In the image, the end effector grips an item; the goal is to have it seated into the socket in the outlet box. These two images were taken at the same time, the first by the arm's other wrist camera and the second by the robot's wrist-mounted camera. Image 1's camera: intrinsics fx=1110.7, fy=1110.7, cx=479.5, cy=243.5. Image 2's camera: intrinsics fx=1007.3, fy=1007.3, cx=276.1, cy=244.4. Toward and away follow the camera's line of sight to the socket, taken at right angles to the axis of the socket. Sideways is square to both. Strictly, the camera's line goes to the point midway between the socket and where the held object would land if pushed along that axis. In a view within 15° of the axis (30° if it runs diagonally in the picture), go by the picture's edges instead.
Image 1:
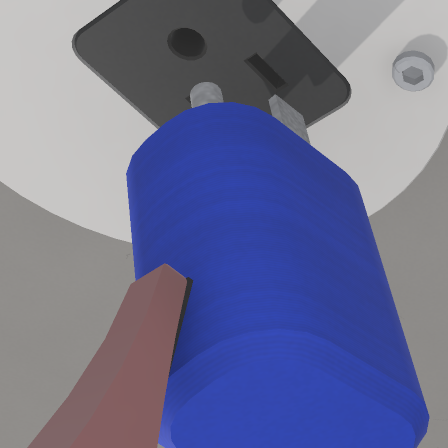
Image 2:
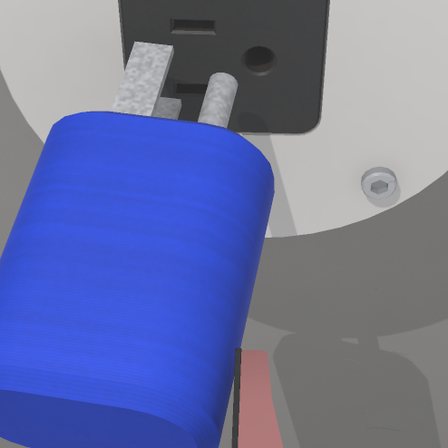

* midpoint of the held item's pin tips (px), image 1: [233, 113]
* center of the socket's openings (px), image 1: [214, 69]
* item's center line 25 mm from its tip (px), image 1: [254, 219]
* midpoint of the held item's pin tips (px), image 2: [189, 76]
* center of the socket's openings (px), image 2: [224, 60]
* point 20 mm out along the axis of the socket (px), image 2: [219, 133]
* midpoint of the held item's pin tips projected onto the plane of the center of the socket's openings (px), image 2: [191, 58]
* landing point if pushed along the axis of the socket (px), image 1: [238, 93]
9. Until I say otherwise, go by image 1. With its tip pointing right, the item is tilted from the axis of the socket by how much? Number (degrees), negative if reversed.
-15
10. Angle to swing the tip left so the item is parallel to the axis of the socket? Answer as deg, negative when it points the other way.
-15
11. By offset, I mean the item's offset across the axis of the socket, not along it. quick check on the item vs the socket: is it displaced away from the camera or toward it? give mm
away from the camera, 3 mm
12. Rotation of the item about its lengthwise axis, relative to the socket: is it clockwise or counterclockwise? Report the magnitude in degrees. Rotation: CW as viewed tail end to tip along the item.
2° counterclockwise
